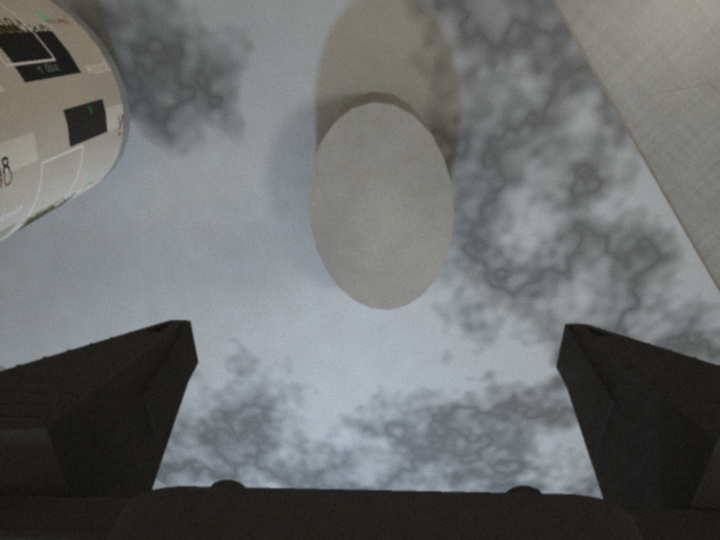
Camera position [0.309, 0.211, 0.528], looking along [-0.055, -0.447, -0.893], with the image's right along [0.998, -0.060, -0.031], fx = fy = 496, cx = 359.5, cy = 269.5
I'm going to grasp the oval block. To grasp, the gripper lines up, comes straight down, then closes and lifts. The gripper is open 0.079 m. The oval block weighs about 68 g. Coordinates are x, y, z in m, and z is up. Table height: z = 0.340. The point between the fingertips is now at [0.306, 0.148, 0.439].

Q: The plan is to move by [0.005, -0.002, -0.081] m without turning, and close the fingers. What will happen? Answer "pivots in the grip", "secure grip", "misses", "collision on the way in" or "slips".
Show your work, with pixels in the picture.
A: Open fingertips: [282, 217] and [500, 218]
Their height above the table: 0.018 m
Way in: clear.
The fingers overlap it by 0.008 m from their tips.
Width at the pads: 0.049 m
Once gripped, the pads press on it head-on.
Weight: about 68 g
Center of mass: [381, 204], 0.003 m horizontally from the middle of where it's gripped
The pads can hold that.
Answer: secure grip
